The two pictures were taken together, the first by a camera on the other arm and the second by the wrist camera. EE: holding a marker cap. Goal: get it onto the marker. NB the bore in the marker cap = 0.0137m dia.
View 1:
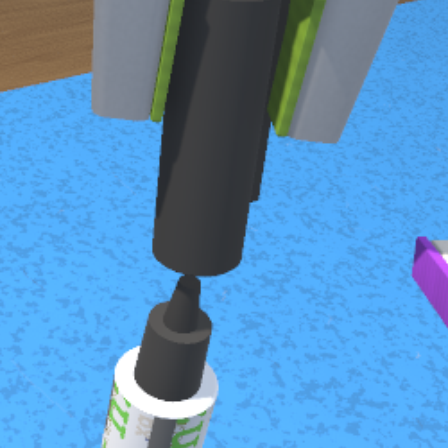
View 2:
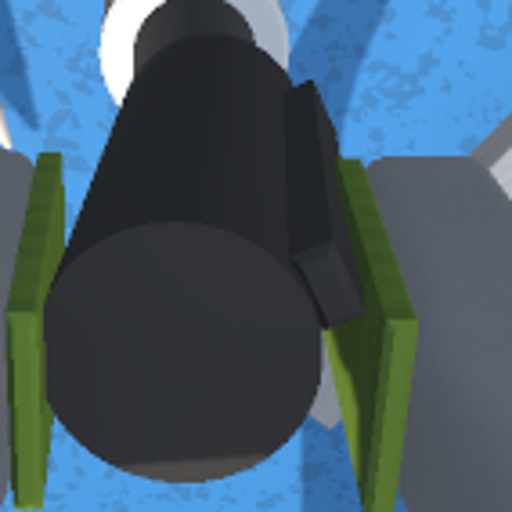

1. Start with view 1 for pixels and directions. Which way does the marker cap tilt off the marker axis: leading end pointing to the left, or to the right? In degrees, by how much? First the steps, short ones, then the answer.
Leading end at [196, 253]
30 mm back along its center line: [216, 86]
If it were straight, that would be at [234, 95]
The difference has a component of 19.0 px to the left
At about 6.53 px/mm, that's 19.0 / 6.53 = 2.9 mm
Its back end leans asin(2.9 / 30) = 6° that way, so its leading end points to the right
Final answer: Right, 6 deg
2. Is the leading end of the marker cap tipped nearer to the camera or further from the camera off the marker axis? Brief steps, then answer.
If it were straight, the marker cap would be seen about 55° from end-on
It's seen about 60° from end-on
Its back end leans 60 - 55 = 5° further from the camera, so its leading end points nearer to the camera
Final answer: Nearer
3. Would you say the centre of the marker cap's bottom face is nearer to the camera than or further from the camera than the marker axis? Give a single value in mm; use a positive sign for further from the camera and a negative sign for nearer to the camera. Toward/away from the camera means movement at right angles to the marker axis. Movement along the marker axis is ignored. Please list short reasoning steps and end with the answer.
View 1: leading end at [196, 253], marker at [189, 281]
View 2: leading end at [211, 124], marker at [200, 139]
Let g be the gap along the axis, d the offset away from view 1's camera, and s the offset to the right in view 1
s ≈ 0.0 mm
In view 1 it looks 4.9 mm out along the axis: 0.8 g + 0.6 d = 4.9
In view 2 it looks -1.2 mm out along the axis: 0.38 g - 0.87 d + 0.3 s = -1.2
Solving: g = 3.8 mm, d = 3.1 mm
Final answer: +3.1
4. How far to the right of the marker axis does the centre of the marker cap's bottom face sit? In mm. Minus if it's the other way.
0.0
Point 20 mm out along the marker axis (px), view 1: [213, 182]
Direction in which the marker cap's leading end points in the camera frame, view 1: [-0.07, 0.84, 0.53]
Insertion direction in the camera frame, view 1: [-0.15, 0.78, 0.60]
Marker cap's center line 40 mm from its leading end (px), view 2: [183, 319]
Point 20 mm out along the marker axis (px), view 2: [207, 241]
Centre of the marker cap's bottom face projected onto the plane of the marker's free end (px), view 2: [209, 107]
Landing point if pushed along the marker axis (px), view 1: [192, 271]
